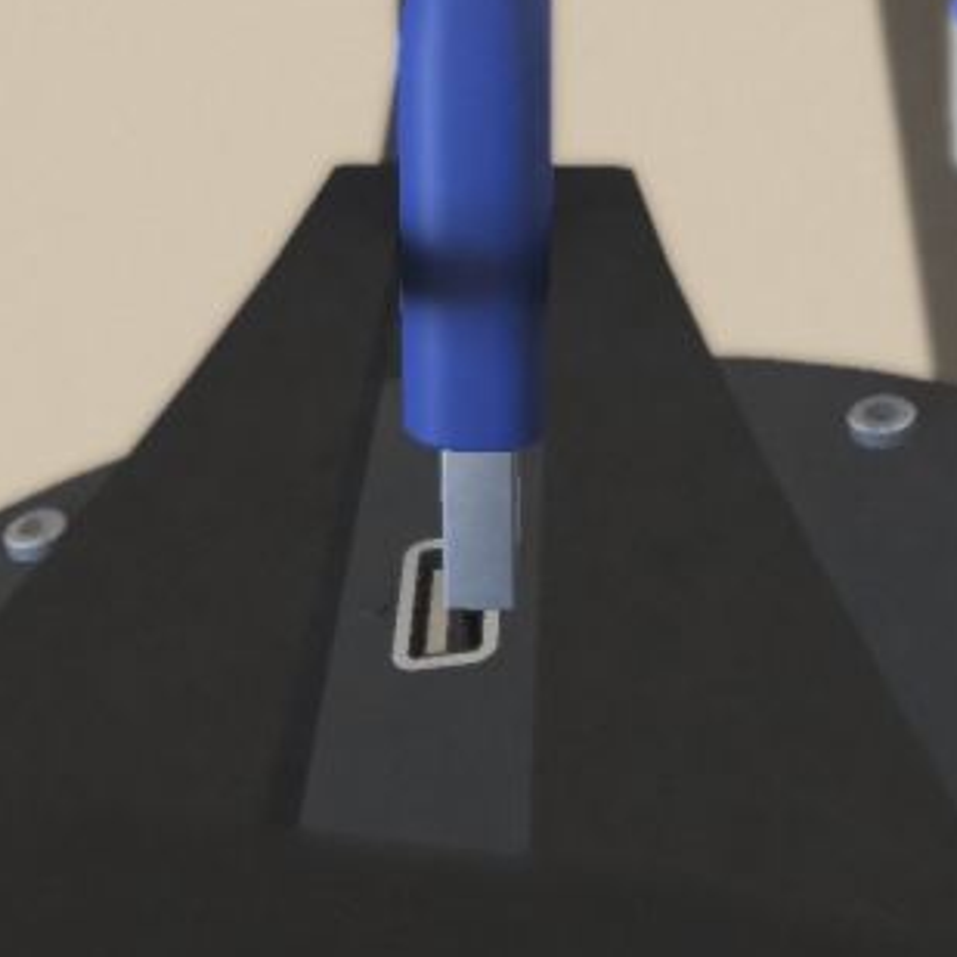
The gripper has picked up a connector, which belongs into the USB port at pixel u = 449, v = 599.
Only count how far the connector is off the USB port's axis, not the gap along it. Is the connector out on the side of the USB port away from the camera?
No
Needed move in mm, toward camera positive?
-13 mm
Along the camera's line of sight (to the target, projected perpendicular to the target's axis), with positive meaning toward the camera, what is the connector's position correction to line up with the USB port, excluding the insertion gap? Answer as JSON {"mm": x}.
{"mm": -13}
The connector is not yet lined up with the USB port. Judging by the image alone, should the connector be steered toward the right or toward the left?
Toward the left
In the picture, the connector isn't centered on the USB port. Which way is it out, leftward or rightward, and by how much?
Rightward, 3 mm
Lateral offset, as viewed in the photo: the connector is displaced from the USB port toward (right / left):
Right
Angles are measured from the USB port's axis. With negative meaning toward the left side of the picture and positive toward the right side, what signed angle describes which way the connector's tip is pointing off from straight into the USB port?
-11°
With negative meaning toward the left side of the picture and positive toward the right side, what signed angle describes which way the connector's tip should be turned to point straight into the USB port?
+11°
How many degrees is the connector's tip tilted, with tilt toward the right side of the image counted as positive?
-11°
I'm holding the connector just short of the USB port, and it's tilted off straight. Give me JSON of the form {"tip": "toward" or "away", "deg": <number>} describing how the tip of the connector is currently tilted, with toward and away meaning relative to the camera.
{"tip": "toward", "deg": 4}
